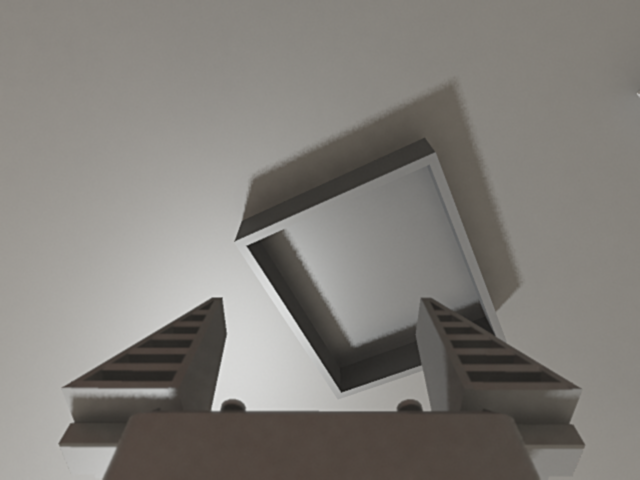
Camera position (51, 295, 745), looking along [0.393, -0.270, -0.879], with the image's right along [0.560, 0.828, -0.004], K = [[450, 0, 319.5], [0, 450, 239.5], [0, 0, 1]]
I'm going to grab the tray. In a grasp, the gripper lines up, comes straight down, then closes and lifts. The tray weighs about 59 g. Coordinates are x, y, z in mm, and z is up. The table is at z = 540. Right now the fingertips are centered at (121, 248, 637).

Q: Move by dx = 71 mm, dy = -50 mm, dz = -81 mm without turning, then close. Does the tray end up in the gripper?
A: Yes.

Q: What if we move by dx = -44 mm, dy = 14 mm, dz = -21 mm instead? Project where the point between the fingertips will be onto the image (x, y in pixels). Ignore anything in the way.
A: (277, 152)

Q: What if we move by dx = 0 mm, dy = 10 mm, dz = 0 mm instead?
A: (350, 300)

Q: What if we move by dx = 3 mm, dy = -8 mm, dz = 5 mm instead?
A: (303, 345)
